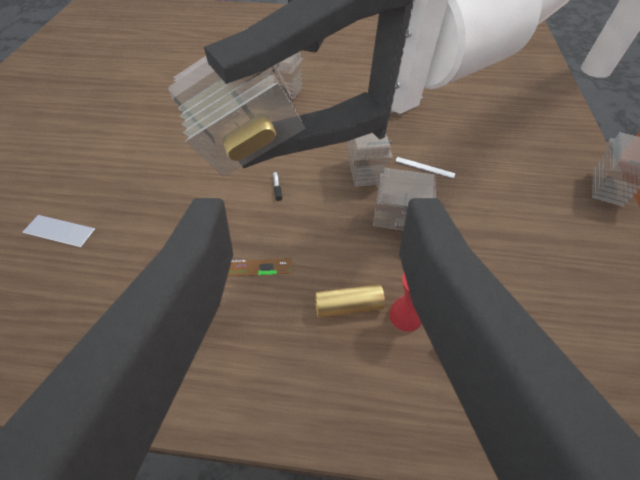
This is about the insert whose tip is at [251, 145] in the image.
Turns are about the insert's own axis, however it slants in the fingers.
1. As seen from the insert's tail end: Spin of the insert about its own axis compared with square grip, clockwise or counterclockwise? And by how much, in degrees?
Clockwise, 24°
